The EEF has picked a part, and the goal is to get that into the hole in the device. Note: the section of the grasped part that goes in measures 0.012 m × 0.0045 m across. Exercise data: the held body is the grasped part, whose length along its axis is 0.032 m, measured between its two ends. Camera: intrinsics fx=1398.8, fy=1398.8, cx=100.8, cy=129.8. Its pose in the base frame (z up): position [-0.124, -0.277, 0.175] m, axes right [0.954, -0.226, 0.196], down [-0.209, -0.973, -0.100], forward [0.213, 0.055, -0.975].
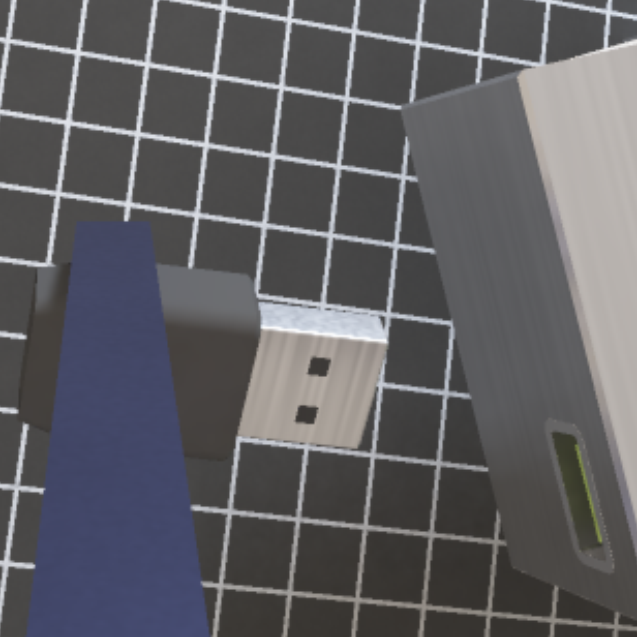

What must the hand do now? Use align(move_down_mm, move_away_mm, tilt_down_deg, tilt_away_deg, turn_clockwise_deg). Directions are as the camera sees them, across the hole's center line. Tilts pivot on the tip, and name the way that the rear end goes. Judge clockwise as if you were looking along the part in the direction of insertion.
align(15.0, 9.1, 21, -1, -31)
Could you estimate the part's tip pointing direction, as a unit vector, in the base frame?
[0.93, -0.34, 0.10]
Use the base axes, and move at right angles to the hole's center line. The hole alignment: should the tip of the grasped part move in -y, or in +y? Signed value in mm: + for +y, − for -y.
-16.7
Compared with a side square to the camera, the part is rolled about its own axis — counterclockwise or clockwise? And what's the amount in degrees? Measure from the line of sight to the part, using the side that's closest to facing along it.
34.1 degrees clockwise
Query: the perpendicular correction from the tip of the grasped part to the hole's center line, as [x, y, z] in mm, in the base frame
[0.0, -16.7, -5.4]
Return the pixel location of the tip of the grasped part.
(369, 383)
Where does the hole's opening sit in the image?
(578, 494)
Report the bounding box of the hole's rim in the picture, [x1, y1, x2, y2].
[550, 430, 607, 562]
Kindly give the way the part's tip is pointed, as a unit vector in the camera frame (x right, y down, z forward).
[0.99, 0.13, 0.08]
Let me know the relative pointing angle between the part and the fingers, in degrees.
88.9
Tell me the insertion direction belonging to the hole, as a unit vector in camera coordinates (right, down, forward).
[0.95, -0.21, 0.21]
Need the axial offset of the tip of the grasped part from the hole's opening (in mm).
20.3
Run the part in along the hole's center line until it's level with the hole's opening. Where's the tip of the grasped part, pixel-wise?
(565, 329)
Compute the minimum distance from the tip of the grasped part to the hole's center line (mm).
17.5
